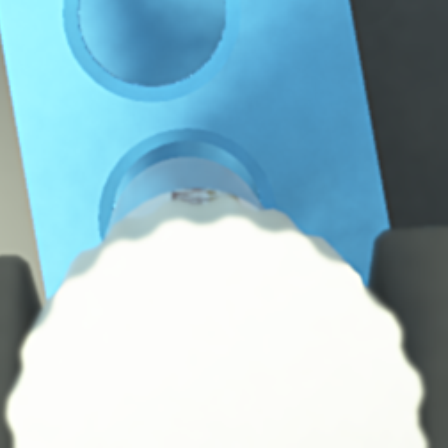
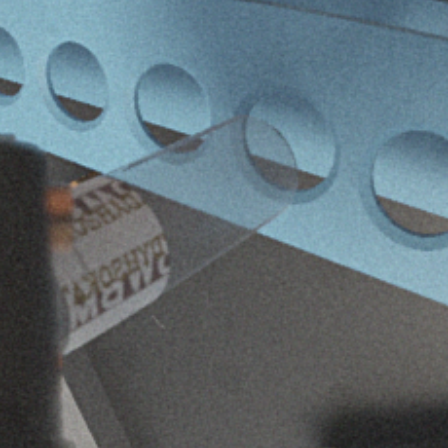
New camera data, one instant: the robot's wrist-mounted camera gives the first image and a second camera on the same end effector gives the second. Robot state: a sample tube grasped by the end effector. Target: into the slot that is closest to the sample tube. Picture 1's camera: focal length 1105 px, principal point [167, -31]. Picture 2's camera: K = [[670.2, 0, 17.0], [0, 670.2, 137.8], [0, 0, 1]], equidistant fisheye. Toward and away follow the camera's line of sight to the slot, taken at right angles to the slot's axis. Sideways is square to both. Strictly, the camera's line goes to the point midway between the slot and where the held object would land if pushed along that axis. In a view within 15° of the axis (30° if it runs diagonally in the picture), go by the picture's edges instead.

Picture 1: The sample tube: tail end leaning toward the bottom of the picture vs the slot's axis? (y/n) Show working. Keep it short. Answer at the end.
Tip at [187, 235]
50 mm back along its center line: [201, 329]
If it were straight, that would be at [190, 372]
The difference has a component of 41.9 px toward the top of the picture
At about 12.19 px/mm, that's 41.9 / 12.19 = 3.4 mm
Its tail end leans asin(3.4 / 50) = 4° that way, so its tip points toward the bottom of the picture
=> no

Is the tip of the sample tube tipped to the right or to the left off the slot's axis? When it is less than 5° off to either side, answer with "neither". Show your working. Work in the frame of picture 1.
Tip at [187, 235]
50 mm back along its center line: [201, 329]
If it were straight, that would be at [190, 372]
The difference has a component of 11.2 px to the right
At about 12.13 px/mm, that's 11.2 / 12.13 = 0.9 mm
Its tail end leans asin(0.9 / 50) = 1° that way, so its tip points to the left
=> neither

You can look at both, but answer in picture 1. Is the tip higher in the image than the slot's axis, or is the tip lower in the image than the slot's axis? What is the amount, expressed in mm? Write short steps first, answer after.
Tip at [187, 235], slot at [187, 218]
Gap along the axis ≈ 11.8 mm
Pushed straight in, it lands at [187, 216]
Its miss has a component of 1.7 px toward the top of the picture
Scale that way ≈ 7.26 px/mm
Offset = 1.7 / 7.26 = 0.2 mm
=> higher, 0.2 mm
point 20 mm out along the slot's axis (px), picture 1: [188, 252]
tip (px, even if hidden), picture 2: [253, 166]
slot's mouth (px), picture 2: [283, 146]
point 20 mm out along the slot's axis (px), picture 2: [232, 183]
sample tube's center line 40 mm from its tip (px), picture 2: [101, 250]
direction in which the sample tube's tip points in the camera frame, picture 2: [0.78, -0.27, 0.57]
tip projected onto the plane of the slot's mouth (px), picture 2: [282, 146]

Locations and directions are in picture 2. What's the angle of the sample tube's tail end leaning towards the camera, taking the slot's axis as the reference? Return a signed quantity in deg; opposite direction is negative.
-1

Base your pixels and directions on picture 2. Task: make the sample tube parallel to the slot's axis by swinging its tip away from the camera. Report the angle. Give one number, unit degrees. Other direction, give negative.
+1
